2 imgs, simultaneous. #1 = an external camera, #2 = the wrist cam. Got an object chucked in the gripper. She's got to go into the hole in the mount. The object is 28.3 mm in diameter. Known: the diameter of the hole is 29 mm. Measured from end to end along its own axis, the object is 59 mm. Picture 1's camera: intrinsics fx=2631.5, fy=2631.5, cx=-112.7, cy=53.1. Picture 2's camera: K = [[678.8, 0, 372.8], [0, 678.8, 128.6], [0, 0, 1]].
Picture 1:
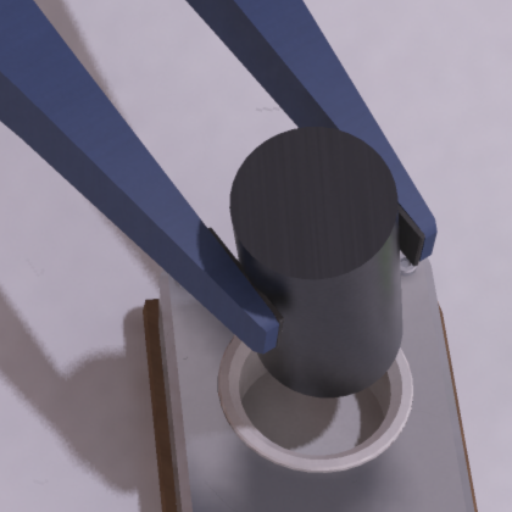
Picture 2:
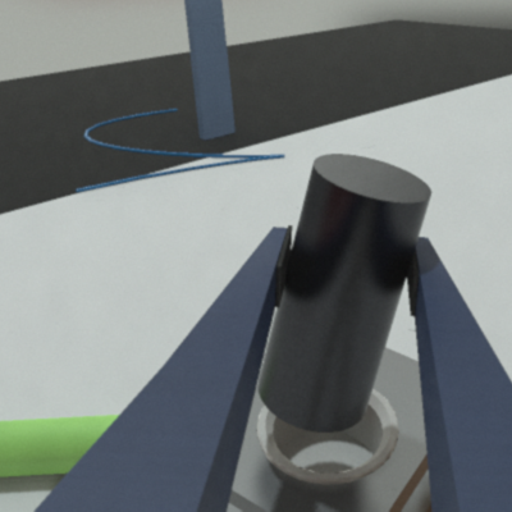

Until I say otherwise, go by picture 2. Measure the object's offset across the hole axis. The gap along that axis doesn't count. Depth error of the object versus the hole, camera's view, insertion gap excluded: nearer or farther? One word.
nearer
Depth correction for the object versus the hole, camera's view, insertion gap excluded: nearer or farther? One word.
farther
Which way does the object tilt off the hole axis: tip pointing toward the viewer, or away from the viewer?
toward
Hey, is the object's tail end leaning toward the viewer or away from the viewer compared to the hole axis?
away
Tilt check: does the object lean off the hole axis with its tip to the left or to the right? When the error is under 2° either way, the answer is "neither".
left
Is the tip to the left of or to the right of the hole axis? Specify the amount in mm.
left, 5 mm
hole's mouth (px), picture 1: (315, 383)
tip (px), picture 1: (326, 327)
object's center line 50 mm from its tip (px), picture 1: (315, 223)
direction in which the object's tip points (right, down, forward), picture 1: [0.19, 0.45, 0.87]
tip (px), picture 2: (313, 392)
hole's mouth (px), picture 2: (328, 422)
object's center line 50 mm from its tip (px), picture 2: (362, 213)
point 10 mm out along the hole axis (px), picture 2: (330, 391)
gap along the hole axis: 12 mm
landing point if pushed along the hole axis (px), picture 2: (310, 430)
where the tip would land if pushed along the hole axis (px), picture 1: (323, 359)
